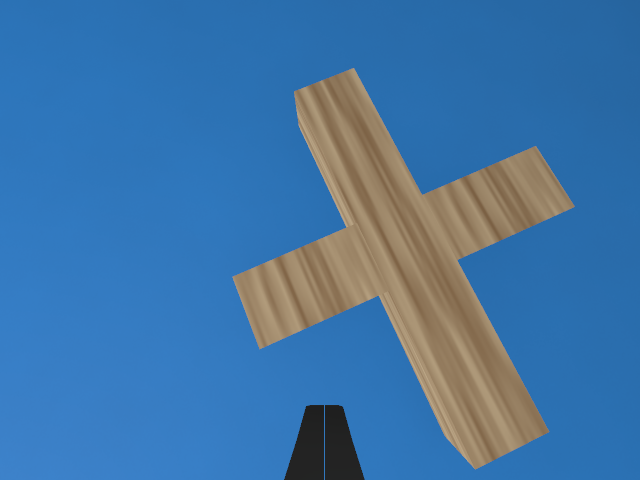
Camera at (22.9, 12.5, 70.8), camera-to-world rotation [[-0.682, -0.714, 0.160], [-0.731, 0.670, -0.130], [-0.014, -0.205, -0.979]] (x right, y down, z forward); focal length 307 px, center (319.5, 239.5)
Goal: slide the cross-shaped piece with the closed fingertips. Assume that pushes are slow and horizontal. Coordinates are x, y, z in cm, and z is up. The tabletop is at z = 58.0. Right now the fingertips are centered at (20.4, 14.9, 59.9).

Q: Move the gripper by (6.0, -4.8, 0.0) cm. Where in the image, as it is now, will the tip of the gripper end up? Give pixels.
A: (309, 189)

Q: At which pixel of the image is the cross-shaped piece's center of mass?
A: (398, 247)

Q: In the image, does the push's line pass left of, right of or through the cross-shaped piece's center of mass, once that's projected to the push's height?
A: Left of it

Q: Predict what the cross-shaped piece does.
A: It slides, and turns clockwise by about 40° (seen from above).

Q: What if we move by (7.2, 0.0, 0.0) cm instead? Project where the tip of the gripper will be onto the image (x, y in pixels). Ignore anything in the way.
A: (187, 251)

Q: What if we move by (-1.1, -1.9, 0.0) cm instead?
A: (389, 398)

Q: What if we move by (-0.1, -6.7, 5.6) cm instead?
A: (605, 242)
